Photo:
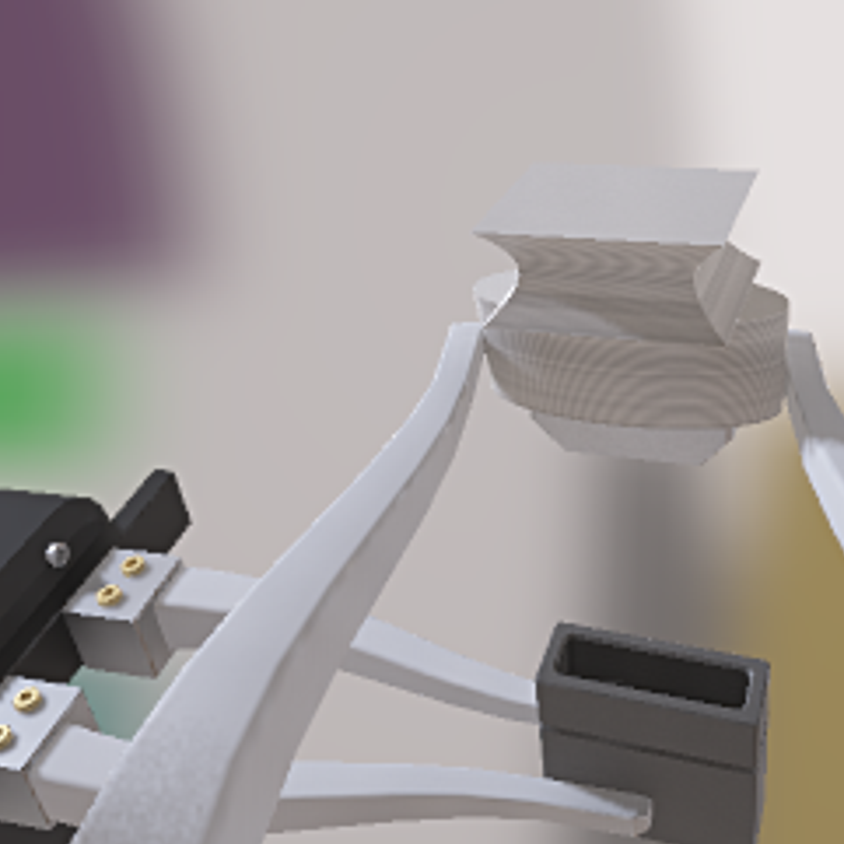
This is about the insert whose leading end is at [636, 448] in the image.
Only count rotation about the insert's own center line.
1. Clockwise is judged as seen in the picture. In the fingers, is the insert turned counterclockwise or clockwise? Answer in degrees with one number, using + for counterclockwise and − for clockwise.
-15
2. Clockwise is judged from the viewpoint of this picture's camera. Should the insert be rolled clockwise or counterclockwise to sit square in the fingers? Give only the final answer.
counterclockwise
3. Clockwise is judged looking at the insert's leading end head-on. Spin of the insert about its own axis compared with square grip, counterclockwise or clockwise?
counterclockwise
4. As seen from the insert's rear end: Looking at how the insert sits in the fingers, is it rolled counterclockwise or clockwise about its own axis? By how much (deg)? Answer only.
clockwise, 15°
